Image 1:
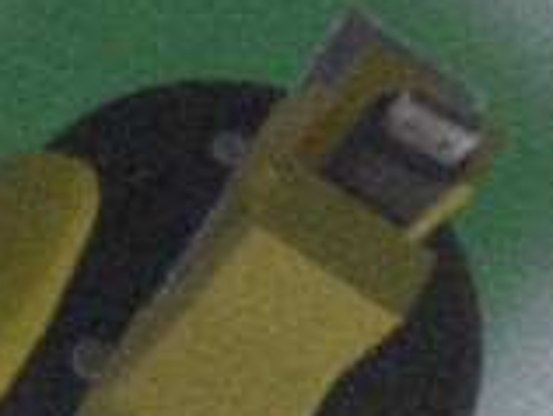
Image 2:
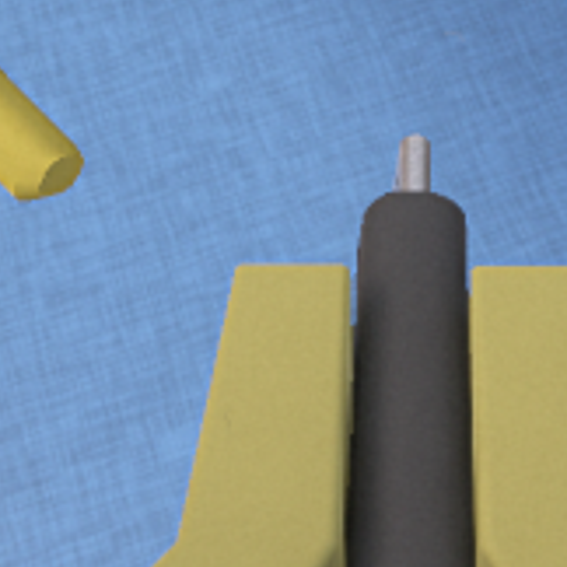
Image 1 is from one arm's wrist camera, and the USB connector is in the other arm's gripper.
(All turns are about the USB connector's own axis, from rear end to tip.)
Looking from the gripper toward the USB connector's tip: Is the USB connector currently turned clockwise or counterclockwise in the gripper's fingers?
clockwise
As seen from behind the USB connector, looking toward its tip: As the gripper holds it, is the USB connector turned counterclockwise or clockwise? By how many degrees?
7 degrees clockwise
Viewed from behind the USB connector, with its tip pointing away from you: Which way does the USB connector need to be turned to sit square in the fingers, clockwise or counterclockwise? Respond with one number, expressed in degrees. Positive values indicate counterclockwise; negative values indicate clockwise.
7
